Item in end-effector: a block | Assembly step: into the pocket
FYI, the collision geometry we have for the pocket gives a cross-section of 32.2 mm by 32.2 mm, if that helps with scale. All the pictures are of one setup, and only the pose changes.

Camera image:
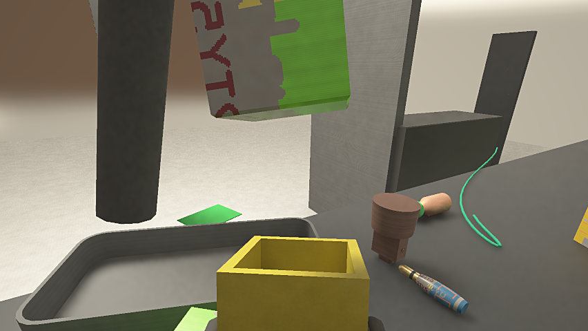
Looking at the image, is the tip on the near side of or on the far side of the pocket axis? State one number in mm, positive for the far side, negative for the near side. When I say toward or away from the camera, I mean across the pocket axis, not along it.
-9.8

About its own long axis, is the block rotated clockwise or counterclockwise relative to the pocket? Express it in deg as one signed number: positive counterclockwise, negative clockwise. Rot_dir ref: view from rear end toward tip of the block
-3
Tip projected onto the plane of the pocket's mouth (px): (289,262)

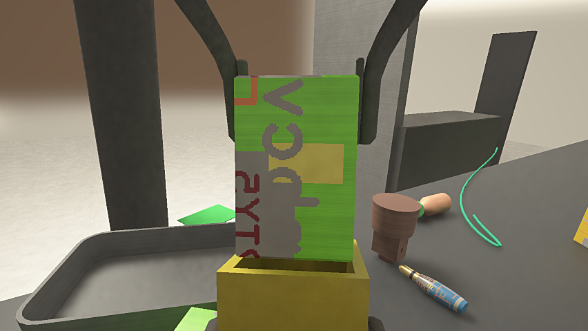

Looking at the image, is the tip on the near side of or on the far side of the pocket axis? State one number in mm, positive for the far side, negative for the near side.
0.0

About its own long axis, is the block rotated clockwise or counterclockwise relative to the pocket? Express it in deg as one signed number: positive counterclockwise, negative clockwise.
0
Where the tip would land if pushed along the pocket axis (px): (299,252)

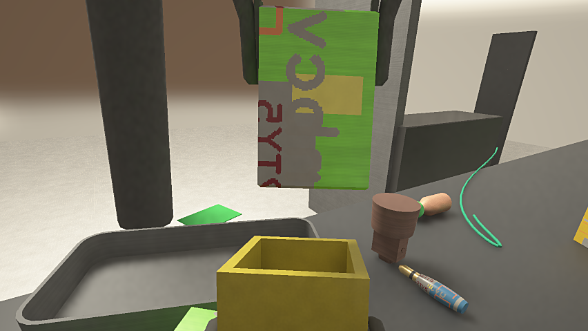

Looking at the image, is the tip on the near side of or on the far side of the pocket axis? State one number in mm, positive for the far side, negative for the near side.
+6.6

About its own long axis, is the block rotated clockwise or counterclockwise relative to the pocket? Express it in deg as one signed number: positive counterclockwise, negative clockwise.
+7
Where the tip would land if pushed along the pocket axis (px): (309,247)

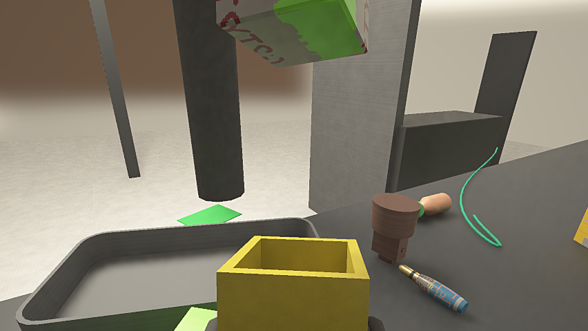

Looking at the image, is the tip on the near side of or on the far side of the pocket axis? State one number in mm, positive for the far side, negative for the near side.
-6.3

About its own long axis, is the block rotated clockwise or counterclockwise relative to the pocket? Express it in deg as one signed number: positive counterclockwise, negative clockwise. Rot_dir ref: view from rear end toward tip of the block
-17
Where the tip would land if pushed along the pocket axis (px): (297,258)

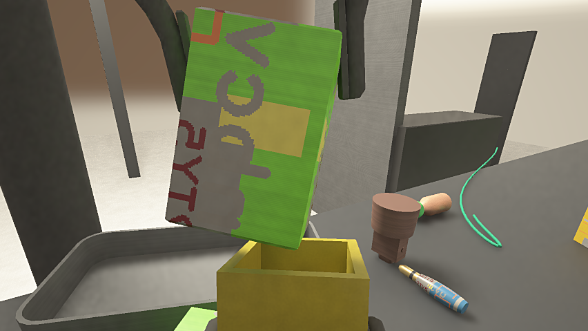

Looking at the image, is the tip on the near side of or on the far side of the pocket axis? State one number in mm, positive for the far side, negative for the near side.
-9.3

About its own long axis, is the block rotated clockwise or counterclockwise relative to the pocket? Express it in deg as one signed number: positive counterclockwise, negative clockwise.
-1
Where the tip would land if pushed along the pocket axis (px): (249,263)

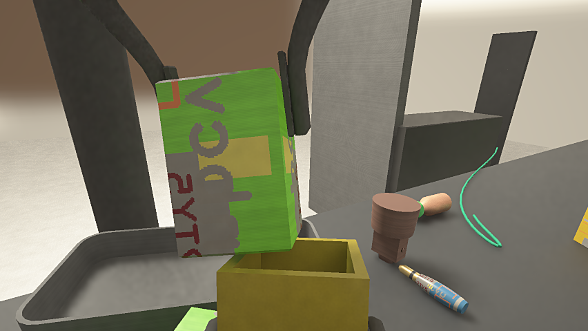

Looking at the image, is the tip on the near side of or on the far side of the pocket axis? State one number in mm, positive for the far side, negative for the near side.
+2.7

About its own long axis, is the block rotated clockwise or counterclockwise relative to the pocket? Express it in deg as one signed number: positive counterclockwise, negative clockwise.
0
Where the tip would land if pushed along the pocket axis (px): (250,250)

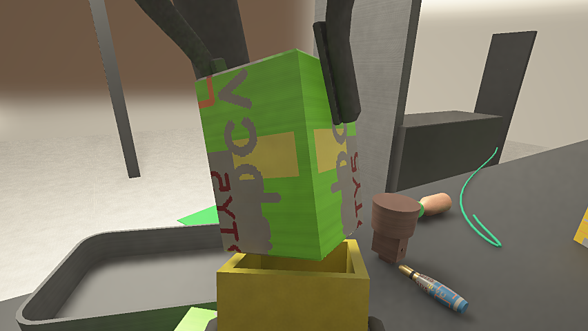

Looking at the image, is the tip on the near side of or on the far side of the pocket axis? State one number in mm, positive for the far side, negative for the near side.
-3.3

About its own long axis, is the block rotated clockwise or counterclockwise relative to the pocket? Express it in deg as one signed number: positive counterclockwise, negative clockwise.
-25
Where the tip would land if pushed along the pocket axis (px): (298,255)

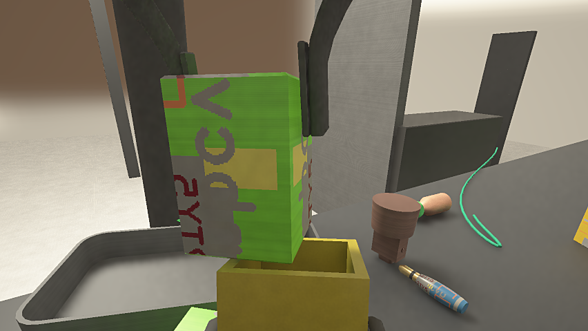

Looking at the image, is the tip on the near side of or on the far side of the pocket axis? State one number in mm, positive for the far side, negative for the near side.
+3.3

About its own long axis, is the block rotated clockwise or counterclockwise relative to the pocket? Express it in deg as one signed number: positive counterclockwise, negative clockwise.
-6
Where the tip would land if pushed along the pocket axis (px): (256,250)
